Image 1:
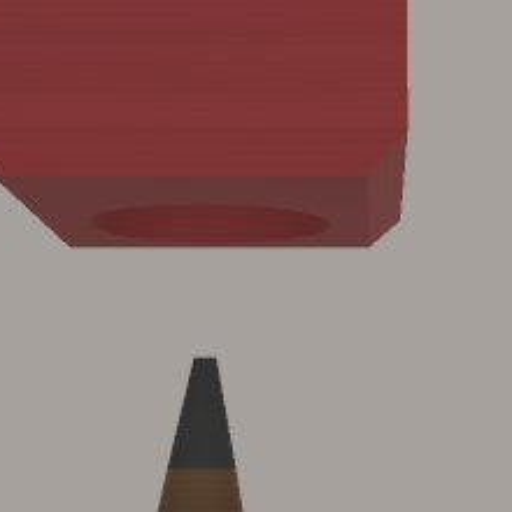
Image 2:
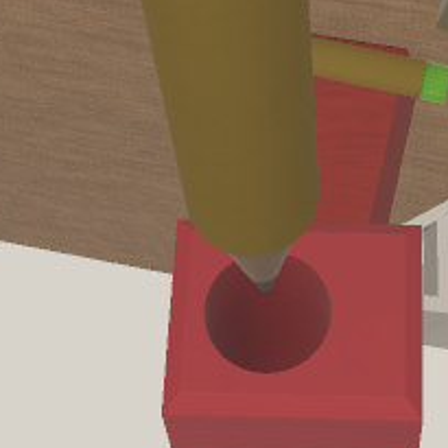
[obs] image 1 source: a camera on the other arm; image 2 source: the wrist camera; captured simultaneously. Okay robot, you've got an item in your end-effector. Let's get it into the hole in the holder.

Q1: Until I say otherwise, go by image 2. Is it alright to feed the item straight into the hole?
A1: Yes. It's lined up and straight, so push it straight in.
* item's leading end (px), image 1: (205, 357)
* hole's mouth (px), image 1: (209, 224)
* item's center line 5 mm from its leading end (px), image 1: (202, 446)
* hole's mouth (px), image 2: (267, 311)
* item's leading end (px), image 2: (265, 286)
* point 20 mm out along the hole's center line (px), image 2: (261, 243)
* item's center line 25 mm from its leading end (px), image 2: (252, 193)
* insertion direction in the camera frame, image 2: [0.01, 0.54, 0.84]
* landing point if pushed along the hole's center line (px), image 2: (267, 311)
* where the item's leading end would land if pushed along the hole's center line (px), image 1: (209, 224)
